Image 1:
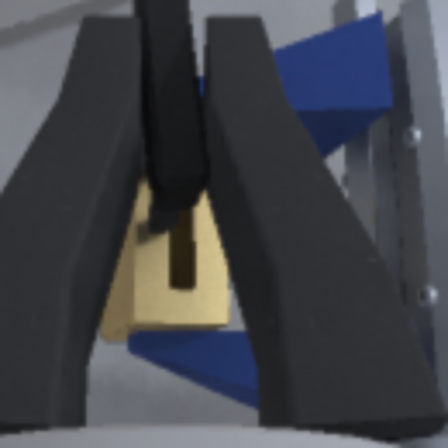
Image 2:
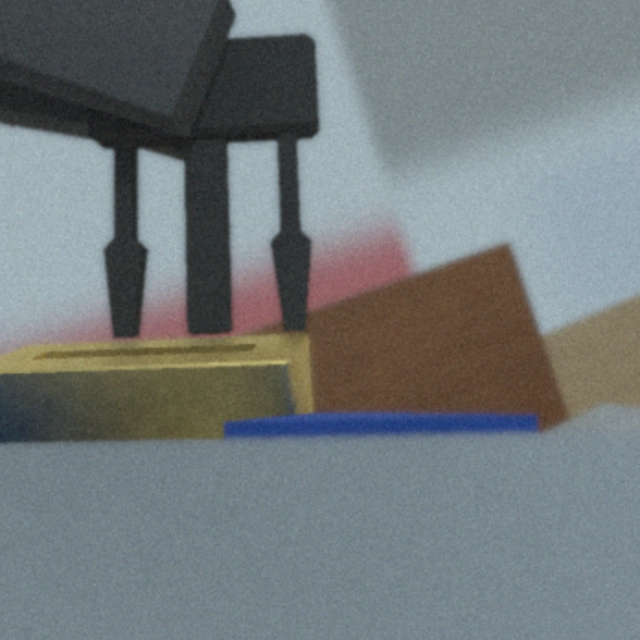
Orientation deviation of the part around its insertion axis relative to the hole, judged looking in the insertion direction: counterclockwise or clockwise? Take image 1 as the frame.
counterclockwise

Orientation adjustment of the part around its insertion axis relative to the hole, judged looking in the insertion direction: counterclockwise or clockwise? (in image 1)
clockwise

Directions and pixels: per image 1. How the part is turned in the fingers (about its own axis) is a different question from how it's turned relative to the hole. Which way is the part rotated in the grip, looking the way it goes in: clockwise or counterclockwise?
counterclockwise

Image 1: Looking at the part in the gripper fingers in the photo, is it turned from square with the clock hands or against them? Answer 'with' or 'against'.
against

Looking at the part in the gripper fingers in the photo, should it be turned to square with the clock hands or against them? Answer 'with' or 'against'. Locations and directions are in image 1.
with

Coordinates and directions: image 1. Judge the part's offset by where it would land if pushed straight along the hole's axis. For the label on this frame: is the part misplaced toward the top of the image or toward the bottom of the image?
Top

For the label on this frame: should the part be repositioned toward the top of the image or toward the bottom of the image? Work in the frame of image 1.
Bottom

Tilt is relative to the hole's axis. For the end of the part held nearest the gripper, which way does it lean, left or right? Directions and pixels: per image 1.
left

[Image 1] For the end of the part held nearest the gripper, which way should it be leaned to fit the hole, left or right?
right

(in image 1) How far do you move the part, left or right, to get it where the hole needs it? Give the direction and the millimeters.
6 mm right

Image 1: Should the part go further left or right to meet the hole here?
right

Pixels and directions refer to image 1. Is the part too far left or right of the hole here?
left
